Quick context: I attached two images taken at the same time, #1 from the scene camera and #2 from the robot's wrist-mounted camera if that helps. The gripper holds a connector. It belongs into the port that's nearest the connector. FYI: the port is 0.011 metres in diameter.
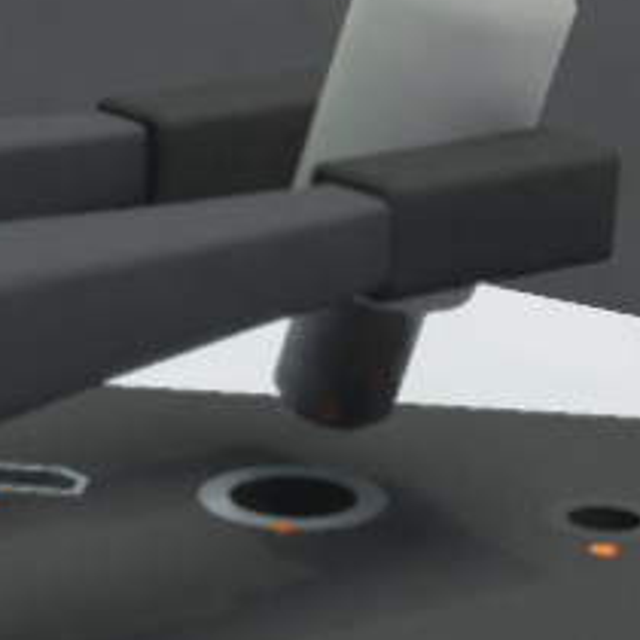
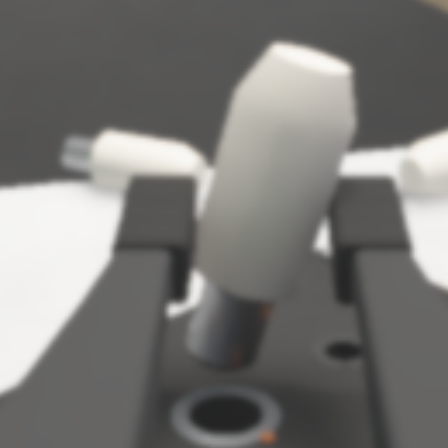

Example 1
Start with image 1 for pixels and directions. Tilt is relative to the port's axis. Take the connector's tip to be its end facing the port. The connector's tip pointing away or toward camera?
away
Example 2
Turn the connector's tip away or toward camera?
toward
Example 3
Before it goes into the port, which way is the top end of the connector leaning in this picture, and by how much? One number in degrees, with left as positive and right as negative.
-14°
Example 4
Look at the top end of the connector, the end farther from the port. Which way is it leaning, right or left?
Right
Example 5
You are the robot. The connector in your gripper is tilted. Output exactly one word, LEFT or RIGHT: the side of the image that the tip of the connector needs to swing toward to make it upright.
RIGHT
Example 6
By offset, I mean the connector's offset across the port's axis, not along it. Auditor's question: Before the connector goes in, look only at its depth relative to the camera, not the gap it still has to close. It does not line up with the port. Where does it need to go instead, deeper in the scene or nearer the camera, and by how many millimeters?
Nearer the camera, 3.5 mm
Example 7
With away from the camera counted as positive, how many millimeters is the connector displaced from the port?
3.5 mm
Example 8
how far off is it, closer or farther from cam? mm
farther, 3.5 mm
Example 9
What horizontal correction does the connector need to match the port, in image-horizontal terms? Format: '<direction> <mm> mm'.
left 2.6 mm
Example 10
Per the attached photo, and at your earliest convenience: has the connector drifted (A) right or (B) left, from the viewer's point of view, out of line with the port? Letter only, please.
A
